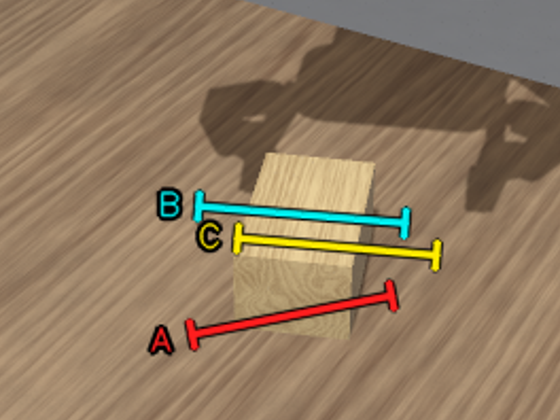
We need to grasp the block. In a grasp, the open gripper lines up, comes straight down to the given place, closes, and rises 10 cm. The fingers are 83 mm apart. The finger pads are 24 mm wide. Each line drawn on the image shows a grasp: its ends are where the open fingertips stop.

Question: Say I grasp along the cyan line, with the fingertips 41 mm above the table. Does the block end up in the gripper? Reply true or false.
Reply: false
